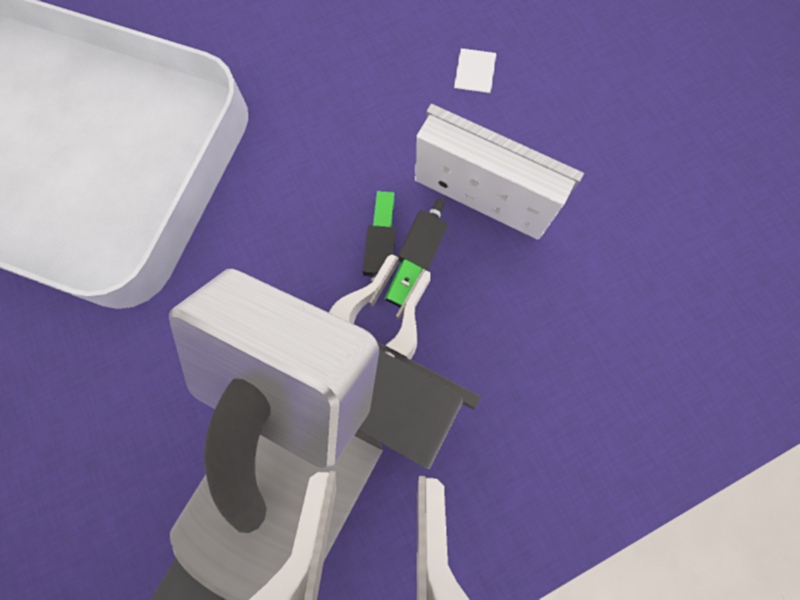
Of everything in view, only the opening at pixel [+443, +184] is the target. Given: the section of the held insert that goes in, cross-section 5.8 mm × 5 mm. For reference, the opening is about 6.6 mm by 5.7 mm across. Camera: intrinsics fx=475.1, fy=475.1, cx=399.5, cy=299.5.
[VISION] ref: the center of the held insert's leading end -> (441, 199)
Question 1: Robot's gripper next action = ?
Tilt the held insert's rear end 5 degrees left, pivoting on its tip. Turn it 16 degrees counterclockwise, as seen from its rear end. Move the held insert 3 mm left and 5 mm toward the camera. Then push it straight in.
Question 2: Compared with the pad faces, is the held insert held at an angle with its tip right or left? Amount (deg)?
Left, 5 degrees
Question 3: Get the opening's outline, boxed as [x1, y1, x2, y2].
[437, 180, 448, 188]
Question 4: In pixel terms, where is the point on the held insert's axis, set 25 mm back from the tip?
(423, 239)
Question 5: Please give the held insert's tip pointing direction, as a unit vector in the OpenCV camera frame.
[0.40, -0.88, 0.26]
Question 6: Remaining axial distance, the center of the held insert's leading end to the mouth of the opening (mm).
6 mm
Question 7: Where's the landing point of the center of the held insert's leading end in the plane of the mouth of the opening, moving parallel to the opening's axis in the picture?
(446, 191)
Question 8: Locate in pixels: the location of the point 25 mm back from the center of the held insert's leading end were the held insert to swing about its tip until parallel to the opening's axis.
(419, 238)
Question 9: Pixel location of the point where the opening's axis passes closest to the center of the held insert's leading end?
(438, 193)
